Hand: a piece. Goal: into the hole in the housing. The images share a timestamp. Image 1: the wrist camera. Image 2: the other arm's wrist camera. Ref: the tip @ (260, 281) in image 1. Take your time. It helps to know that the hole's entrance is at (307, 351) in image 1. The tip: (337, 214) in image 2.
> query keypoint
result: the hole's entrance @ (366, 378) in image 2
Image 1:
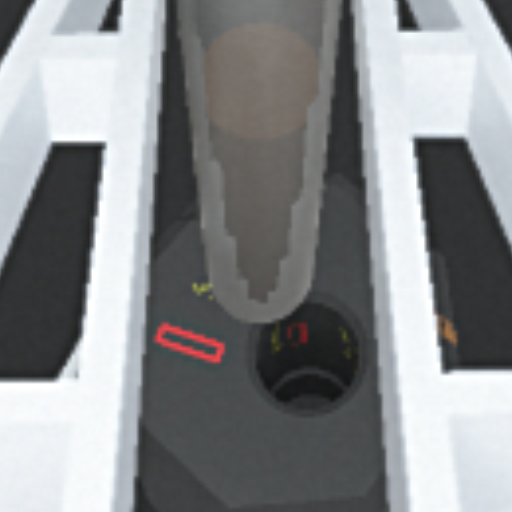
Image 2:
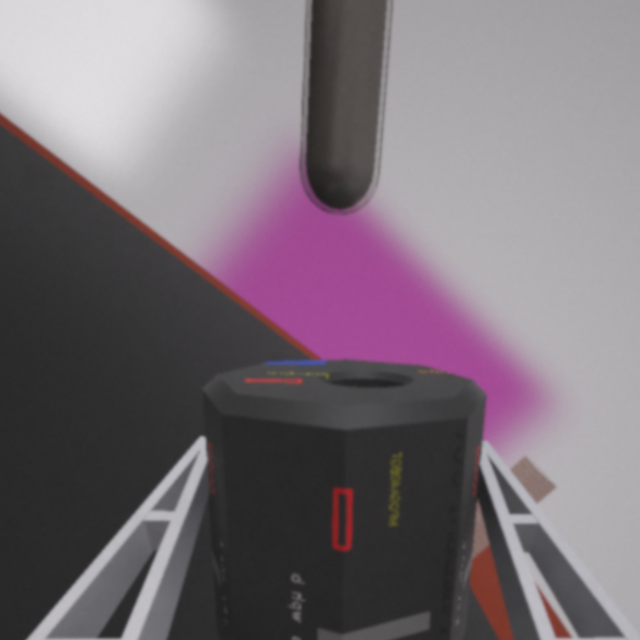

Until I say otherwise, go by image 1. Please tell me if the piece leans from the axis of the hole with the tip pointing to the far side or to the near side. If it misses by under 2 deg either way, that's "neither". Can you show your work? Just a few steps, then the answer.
Tip at (260, 281)
50 mm back along its center line: (259, 125)
If it were straight, that would be at (239, 98)
The difference has a component of 28.7 px to the near side
At about 10.33 px/mm, that's 28.7 / 10.33 = 2.8 mm
Its tail end leans asin(2.8 / 50) = 3° that way, so its tip points to the far side
So: Far side
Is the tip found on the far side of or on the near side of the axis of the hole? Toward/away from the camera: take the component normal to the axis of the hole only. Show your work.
Image 1: tip at (260, 281), hole at (307, 351)
Image 2: tip at (337, 214), hole at (366, 378)
Let g be the gap along the axis, d the offset away from image 1's camera, and s the offset to the right in image 1
s ≈ -5.1 mm
In image 1 it looks 8.0 mm out along the axis: 0.27 g + 0.96 d + 0.04 s = 8.0
In image 2 it looks 25.2 mm out along the axis: 0.98 g + 0.16 d + 0.07 s = 25.2
Solving: g = 25.9 mm, d = 1.3 mm
So: Far side
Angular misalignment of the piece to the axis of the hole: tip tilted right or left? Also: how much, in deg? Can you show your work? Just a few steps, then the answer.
Tip at (260, 281)
50 mm back along its center line: (259, 125)
If it were straight, that would be at (239, 98)
The difference has a component of 18.4 px right
At about 11.15 px/mm, that's 18.4 / 11.15 = 1.7 mm
Its tail end leans asin(1.7 / 50) = 2° that way, so its tip points left
So: Left, 2 deg
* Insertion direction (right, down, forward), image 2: [-0.03, 0.96, 0.27]
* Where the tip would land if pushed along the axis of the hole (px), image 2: (335, 378)
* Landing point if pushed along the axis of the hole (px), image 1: (267, 345)
